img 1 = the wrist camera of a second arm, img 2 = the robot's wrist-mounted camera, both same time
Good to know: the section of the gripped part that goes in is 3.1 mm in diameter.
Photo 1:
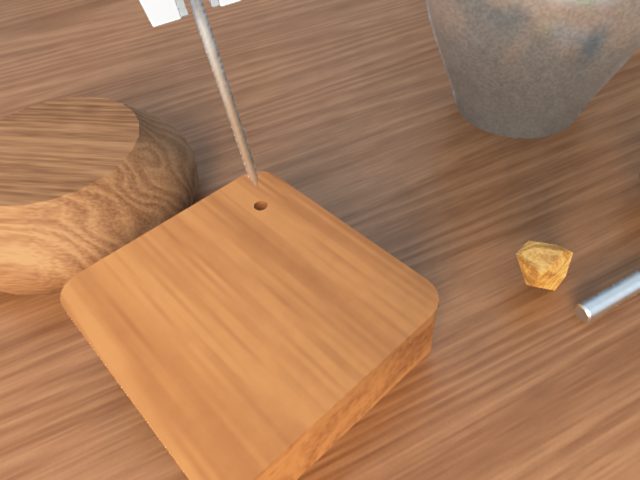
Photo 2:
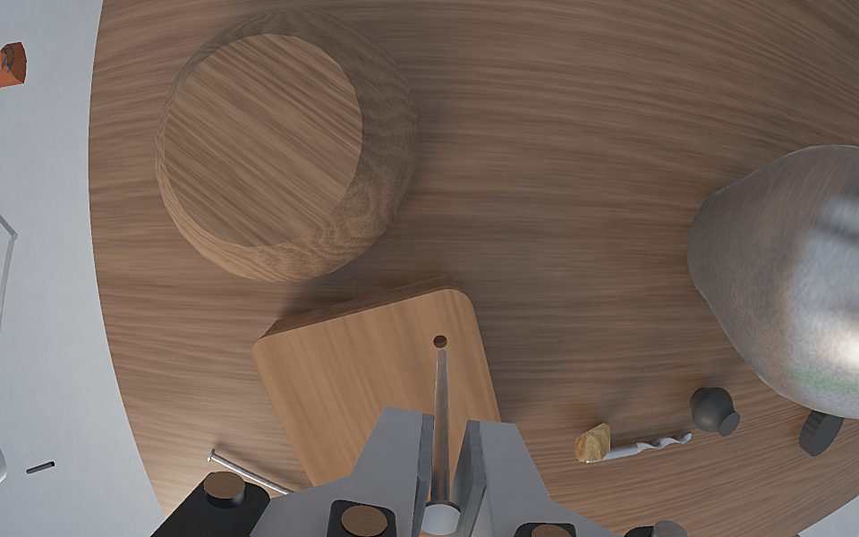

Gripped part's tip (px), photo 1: (256, 186)
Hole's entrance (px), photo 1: (260, 205)
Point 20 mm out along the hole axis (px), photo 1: (250, 156)
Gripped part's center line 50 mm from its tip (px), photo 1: (207, 36)
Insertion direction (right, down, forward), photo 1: [0.06, 0.70, 0.71]
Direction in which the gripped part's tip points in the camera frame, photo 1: [0.16, 0.69, 0.70]
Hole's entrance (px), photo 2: (440, 341)
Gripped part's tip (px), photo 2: (442, 349)
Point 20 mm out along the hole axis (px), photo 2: (445, 368)
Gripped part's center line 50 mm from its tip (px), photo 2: (441, 437)
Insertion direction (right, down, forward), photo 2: [-0.05, -0.22, 0.97]
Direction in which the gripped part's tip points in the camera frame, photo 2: [0.03, -0.17, 0.99]
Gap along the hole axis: 8 mm
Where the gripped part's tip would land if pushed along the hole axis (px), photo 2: (440, 339)
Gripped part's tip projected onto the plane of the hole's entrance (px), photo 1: (260, 204)

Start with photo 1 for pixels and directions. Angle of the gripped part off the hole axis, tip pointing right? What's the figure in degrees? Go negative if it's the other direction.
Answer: 5

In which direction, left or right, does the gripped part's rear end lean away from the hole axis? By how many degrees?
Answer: Left, 5°

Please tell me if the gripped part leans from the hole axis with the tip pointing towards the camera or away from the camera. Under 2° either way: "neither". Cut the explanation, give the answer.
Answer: neither

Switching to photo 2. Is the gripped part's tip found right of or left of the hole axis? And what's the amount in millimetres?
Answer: 0 mm
